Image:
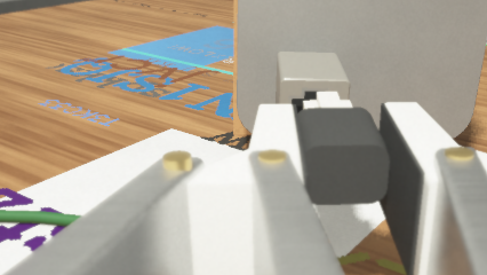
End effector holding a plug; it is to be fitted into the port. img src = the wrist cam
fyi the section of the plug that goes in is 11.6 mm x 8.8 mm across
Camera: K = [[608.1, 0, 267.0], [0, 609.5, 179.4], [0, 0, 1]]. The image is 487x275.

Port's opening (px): (313, 111)
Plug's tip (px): (325, 112)
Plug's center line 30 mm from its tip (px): (340, 160)
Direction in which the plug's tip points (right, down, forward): [-0.01, -0.43, 0.90]
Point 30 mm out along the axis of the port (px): (324, 156)
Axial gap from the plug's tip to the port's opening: 9.6 mm
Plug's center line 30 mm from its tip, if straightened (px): (340, 160)
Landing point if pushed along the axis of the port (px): (322, 100)

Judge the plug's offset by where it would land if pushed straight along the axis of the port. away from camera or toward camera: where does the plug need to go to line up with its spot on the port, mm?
away from camera, 2.4 mm

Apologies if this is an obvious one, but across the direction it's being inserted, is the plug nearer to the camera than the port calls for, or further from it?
nearer

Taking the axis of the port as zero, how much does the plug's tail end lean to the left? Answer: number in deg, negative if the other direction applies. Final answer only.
0
